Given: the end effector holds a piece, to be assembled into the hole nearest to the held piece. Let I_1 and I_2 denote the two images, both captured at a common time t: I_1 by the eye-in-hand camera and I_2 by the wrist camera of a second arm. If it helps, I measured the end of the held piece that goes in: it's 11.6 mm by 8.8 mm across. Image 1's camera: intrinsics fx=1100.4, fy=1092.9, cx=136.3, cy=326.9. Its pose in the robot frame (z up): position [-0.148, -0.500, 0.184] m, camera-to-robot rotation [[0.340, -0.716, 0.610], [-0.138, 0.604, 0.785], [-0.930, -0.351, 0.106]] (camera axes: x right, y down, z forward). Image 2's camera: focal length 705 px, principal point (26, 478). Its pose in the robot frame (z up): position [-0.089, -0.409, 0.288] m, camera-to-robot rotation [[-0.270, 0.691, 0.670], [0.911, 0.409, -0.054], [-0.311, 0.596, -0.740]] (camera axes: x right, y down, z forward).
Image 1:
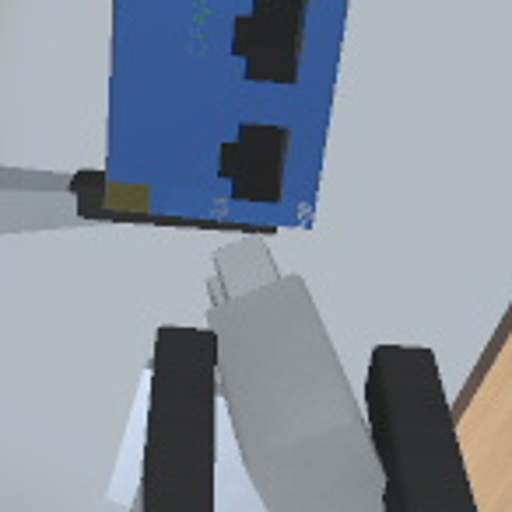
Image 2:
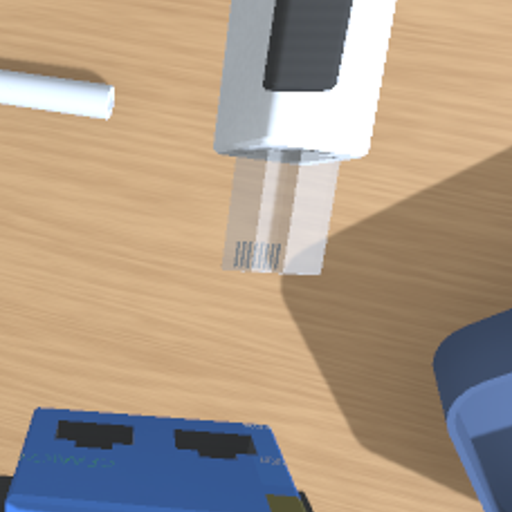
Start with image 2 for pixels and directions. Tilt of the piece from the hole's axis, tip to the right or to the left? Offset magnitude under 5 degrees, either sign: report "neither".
neither
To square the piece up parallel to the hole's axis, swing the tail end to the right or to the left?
right
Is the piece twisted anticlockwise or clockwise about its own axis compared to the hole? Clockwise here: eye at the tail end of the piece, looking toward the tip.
anticlockwise
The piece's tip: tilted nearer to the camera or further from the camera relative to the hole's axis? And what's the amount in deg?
nearer, 11 degrees
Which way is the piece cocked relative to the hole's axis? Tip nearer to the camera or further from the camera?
nearer
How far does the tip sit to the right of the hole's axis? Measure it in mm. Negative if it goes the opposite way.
+4
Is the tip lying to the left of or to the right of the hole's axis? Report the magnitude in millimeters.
right, 4 mm
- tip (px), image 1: (251, 276)
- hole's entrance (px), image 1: (259, 164)
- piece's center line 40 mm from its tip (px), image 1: (324, 486)
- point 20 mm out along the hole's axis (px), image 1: (256, 228)
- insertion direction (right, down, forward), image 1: [0.11, -0.55, 0.83]
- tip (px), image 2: (270, 272)
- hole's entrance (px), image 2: (214, 441)
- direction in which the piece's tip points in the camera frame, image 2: [-0.06, 0.95, 0.29]
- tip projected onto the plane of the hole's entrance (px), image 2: (237, 443)
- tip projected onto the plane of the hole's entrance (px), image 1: (256, 185)
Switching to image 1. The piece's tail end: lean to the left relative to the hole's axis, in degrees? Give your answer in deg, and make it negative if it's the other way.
-12
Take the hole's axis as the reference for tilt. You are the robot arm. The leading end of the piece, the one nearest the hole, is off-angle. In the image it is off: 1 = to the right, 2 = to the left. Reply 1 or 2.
2
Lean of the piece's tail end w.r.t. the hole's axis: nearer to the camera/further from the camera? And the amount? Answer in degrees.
further, 1 degree
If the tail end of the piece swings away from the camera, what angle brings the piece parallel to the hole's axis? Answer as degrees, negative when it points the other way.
-1
